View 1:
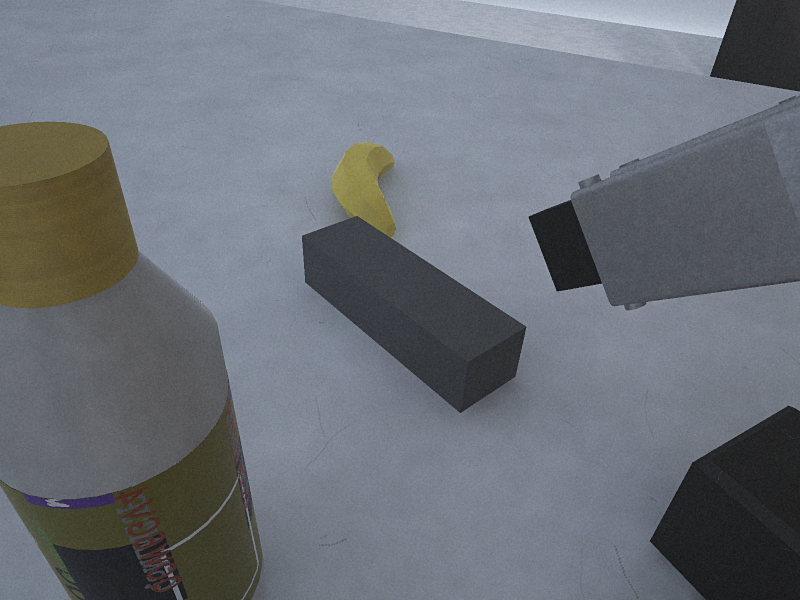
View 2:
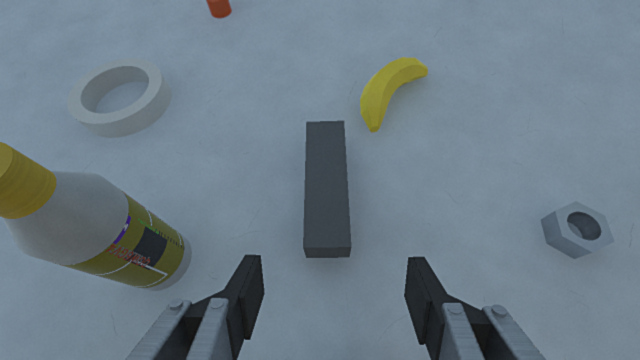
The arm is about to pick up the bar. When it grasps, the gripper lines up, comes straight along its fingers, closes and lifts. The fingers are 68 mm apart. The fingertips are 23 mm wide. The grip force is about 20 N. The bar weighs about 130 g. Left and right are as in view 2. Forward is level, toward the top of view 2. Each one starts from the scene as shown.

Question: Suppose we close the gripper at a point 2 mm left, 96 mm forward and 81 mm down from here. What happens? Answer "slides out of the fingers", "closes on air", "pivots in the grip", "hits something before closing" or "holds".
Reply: holds

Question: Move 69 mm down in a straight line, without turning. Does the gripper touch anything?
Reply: No.

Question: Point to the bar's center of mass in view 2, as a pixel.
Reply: (326, 185)

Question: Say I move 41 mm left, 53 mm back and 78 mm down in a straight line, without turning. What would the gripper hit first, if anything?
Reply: The mallet

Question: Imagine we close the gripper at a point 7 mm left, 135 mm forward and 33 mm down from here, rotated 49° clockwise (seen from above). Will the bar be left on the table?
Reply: Yes

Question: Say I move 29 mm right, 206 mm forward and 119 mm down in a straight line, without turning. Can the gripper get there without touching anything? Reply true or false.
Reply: false

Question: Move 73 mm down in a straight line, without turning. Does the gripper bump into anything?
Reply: No.

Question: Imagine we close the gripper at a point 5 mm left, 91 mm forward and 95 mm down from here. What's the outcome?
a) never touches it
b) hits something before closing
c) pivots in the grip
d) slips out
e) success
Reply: e

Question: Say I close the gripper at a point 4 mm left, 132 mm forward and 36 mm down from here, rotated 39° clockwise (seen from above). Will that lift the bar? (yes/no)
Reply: no

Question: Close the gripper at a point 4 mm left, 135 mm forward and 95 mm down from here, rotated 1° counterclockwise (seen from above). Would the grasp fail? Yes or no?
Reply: No

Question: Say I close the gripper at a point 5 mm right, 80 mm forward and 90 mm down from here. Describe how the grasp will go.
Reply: It's held firmly, and lifts cleanly.

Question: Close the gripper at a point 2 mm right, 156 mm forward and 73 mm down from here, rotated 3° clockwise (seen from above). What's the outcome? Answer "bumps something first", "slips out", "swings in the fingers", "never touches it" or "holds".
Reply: holds

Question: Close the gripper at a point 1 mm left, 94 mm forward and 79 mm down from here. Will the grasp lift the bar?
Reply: Yes.
